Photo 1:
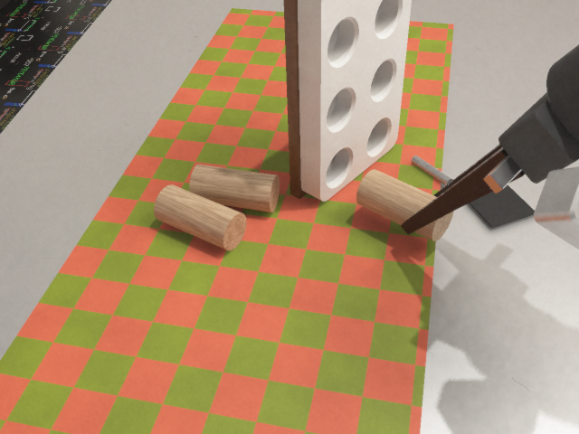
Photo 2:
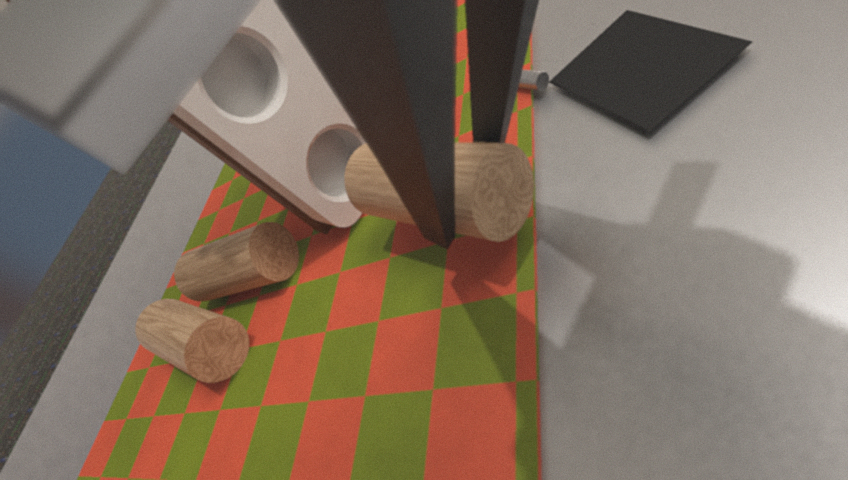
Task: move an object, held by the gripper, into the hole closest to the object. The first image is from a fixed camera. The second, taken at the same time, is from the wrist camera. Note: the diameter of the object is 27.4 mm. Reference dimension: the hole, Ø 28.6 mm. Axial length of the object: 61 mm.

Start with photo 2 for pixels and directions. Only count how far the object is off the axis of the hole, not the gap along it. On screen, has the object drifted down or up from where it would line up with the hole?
Down
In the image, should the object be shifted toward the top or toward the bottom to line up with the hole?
Toward the top
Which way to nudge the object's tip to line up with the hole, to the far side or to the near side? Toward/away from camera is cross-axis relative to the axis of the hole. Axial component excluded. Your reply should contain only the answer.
far side
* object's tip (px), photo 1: (367, 187)
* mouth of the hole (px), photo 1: (339, 168)
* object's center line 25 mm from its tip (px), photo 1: (397, 201)
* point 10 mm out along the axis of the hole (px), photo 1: (350, 173)
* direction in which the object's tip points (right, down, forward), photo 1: [-0.76, -0.41, 0.50]
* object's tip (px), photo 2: (375, 179)
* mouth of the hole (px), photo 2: (341, 163)
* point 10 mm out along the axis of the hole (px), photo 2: (354, 164)
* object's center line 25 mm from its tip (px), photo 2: (419, 183)
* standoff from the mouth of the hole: 28.9 mm
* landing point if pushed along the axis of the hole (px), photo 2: (334, 173)
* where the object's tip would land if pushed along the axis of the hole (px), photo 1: (335, 171)
